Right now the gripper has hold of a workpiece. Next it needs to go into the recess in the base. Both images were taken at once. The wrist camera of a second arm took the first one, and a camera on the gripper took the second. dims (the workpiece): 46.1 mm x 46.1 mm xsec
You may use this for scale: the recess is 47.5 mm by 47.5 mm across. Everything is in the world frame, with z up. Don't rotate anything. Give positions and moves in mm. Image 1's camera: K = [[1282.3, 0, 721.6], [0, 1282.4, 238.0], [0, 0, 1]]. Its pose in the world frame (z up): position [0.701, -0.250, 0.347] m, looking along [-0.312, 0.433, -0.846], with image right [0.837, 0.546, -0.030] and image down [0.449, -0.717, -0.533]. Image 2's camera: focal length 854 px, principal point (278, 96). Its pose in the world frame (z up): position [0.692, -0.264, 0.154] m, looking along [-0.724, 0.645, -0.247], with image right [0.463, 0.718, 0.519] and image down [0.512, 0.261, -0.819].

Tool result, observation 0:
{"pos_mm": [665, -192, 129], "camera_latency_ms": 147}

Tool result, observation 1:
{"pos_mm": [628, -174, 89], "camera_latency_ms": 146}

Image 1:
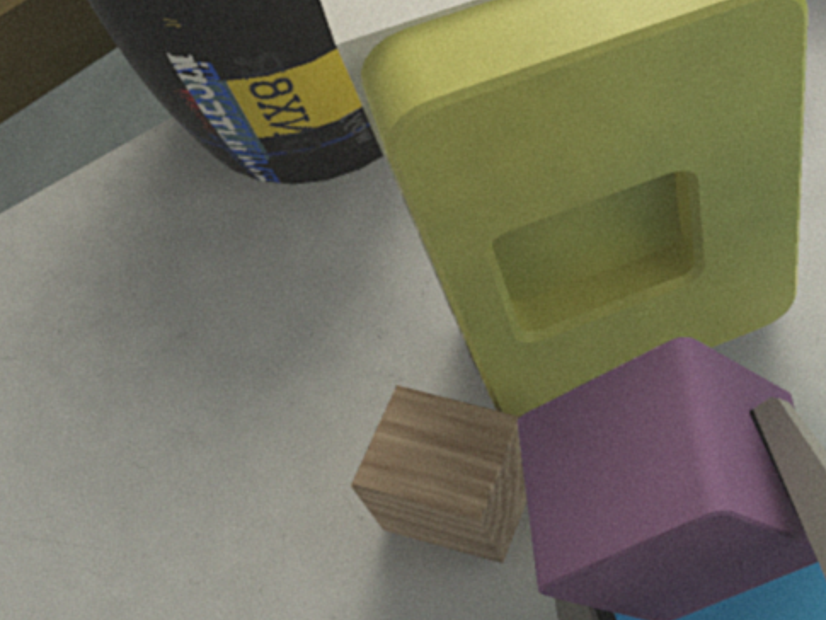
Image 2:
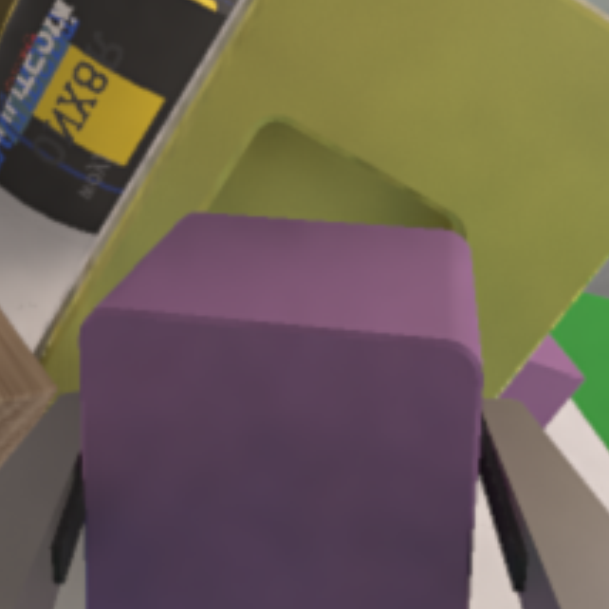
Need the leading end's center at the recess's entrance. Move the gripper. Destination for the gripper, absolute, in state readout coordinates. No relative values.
[593, -148, 84]
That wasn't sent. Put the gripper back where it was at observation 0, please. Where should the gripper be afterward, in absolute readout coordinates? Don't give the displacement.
[665, -192, 129]
